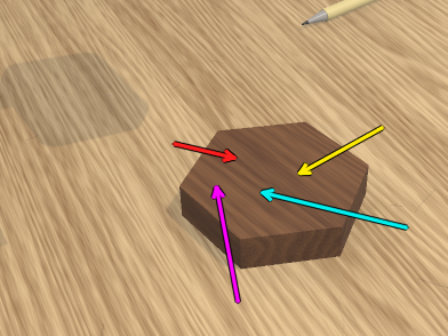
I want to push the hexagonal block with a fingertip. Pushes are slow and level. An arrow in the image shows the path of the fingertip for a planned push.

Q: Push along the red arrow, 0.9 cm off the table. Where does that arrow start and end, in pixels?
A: From (174, 143) to (234, 157)

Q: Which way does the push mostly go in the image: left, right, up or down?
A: right

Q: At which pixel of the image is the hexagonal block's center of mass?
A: (275, 190)

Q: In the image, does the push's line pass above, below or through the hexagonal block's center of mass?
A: Above it

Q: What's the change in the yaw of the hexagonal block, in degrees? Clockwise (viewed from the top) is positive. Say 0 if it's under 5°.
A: 10
